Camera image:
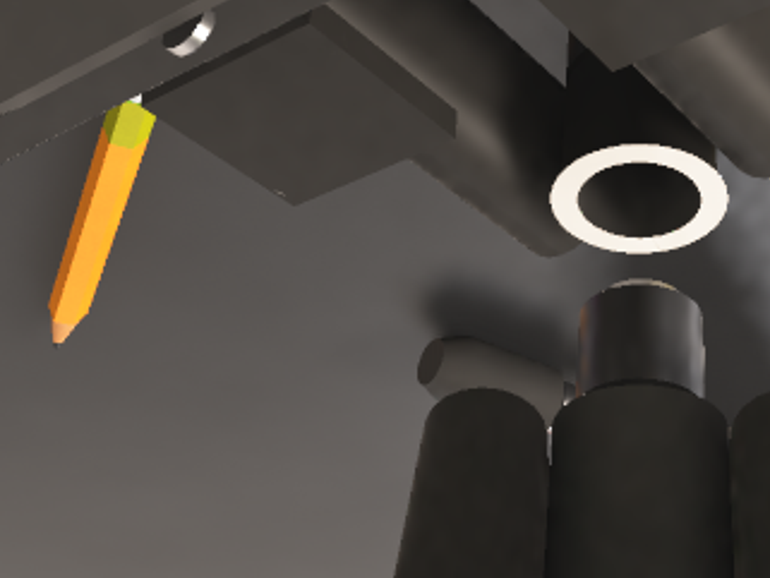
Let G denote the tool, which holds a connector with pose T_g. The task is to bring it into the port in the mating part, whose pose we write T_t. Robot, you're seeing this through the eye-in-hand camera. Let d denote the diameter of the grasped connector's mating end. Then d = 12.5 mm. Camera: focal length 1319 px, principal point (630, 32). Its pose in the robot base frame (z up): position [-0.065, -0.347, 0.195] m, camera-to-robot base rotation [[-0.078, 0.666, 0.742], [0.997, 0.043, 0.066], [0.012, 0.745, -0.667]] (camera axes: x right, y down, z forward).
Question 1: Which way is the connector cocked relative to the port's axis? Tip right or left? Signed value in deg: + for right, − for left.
0
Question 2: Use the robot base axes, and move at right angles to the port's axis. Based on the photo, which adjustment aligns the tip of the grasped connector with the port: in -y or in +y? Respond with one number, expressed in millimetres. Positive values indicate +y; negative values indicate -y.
-0.5
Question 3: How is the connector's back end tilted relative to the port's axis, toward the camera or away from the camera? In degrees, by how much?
0°
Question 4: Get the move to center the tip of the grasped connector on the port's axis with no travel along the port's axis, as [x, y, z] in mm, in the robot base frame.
[-4.7, -0.5, -0.2]
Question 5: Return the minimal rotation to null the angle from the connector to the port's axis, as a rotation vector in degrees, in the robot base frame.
[0, 0, 0]
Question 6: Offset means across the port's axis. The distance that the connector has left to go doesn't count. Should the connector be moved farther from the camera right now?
No
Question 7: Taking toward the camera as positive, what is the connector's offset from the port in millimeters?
-4.7 mm
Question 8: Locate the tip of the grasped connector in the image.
(640, 303)
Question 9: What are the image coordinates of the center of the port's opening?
(639, 200)
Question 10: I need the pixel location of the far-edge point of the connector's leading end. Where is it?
(640, 326)
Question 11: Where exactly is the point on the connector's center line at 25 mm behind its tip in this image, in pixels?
(639, 544)
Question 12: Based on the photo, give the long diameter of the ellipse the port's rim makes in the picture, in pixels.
124 px
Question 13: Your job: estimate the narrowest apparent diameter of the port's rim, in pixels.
76 px
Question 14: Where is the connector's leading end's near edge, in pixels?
(640, 279)
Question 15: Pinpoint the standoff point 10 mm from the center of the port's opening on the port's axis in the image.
(639, 281)
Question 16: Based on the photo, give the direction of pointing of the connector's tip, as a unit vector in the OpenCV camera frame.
[0.01, -0.71, 0.70]
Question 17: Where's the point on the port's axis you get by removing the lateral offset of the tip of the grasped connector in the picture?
(639, 277)
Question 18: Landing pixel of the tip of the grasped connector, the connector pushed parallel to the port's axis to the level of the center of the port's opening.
(640, 227)
